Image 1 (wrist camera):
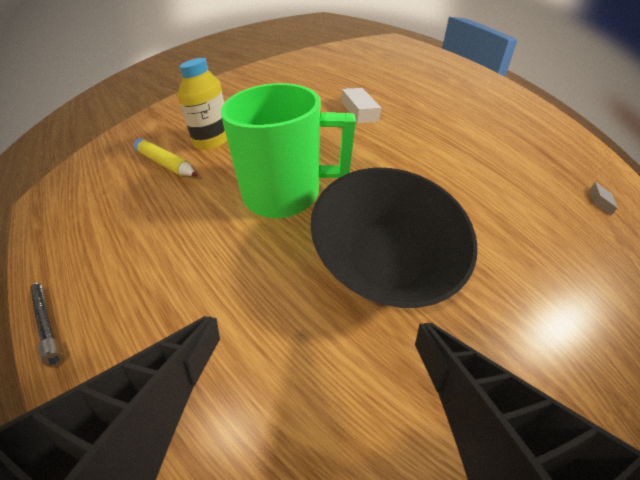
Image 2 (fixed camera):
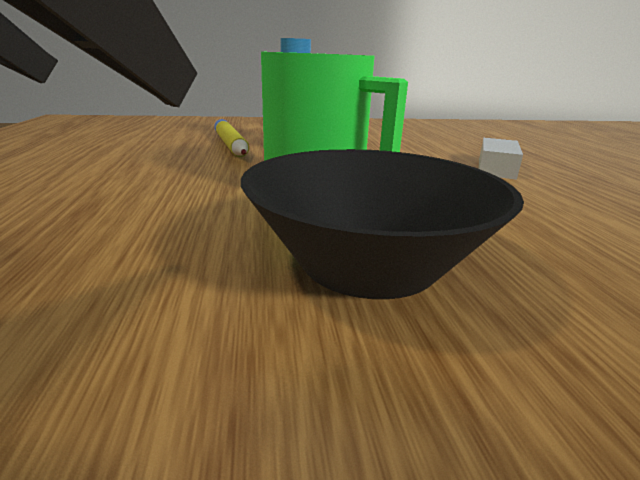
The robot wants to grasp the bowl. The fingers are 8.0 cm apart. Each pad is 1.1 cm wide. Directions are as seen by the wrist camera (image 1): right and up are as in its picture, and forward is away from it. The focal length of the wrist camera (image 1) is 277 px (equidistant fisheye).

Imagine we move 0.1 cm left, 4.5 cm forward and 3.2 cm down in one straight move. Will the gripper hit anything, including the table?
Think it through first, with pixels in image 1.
Path of the gripper's tip: (317, 335) to (316, 360)
Height above the table: 8.5 cm to 3.0 cm
Nothing is in the way.
Answer: No.

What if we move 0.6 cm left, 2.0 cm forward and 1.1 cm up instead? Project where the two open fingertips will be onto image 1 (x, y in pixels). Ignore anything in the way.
(220, 293) and (392, 299)

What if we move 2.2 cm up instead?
(215, 275) and (419, 281)
